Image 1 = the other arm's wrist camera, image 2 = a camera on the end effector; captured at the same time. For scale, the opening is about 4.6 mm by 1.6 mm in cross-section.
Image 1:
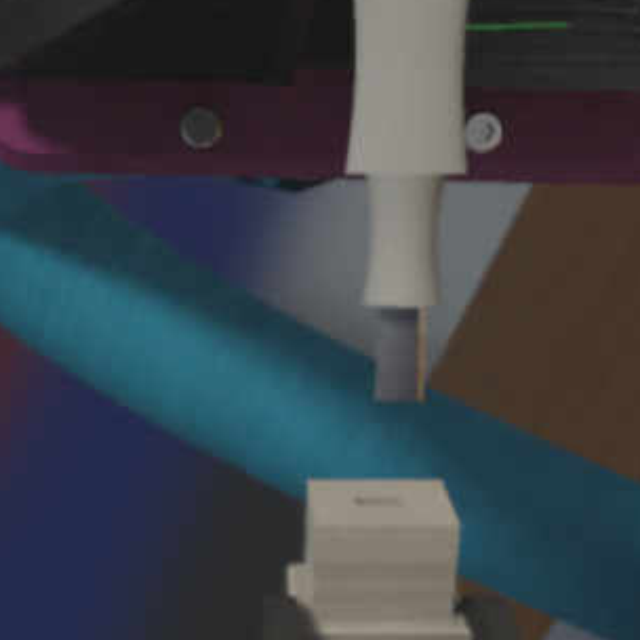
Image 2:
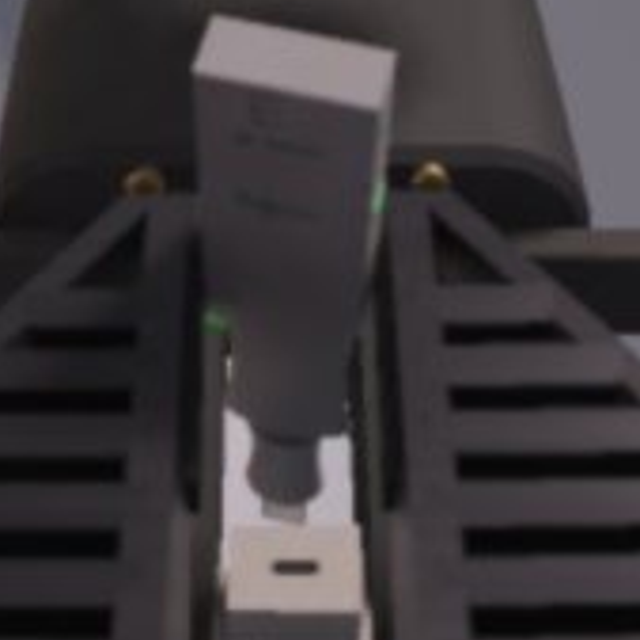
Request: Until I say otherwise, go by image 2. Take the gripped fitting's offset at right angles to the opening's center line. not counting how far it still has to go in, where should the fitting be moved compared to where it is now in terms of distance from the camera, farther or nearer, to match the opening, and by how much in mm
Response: farther, 1 mm
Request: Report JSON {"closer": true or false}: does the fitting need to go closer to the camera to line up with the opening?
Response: {"closer": false}
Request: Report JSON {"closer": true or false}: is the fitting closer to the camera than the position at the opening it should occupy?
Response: {"closer": true}
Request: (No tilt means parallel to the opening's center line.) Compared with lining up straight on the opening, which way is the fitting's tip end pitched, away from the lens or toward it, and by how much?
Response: Away from the lens, 10°
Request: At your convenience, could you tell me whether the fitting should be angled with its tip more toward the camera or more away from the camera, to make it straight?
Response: Toward
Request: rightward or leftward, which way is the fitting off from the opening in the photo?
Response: leftward
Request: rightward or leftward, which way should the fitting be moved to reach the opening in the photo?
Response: rightward
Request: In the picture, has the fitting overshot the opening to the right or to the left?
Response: It has overshot to the left.
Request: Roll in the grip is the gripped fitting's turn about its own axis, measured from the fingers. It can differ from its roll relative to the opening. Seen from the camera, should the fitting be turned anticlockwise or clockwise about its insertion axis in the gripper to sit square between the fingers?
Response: Anticlockwise
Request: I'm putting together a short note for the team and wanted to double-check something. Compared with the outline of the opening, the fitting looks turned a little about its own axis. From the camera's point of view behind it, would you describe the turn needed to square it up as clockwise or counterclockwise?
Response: Counterclockwise
